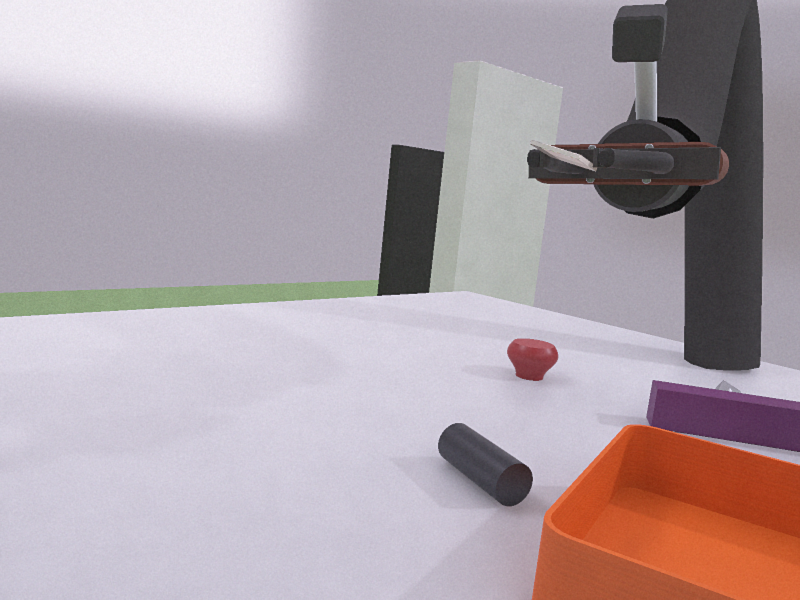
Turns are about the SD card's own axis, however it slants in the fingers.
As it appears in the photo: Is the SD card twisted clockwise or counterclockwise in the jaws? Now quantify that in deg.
clockwise, 17°

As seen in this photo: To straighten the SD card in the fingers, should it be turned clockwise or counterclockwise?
counterclockwise

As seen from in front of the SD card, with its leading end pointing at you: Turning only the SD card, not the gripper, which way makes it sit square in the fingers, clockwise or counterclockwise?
counterclockwise

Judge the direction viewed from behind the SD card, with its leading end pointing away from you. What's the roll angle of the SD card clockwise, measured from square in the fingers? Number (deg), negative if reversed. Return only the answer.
-17
